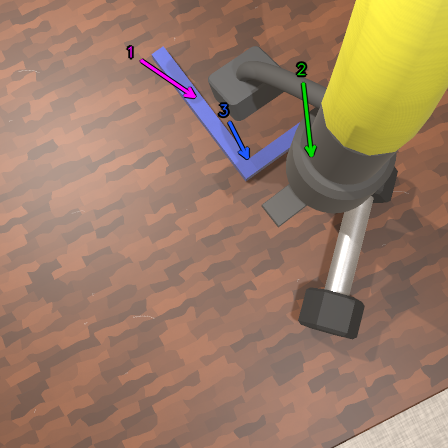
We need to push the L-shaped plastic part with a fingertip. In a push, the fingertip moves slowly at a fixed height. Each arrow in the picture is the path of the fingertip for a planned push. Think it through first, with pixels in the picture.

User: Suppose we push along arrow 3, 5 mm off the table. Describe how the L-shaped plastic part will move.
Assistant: Center of mass: (229, 123)
Path: (229, 122) to (247, 157)
Looking along the push, its line passes 1 mm left of the center of mass.
That leaves almost no lever to turn it.
Answer: It slides along with almost no turn.
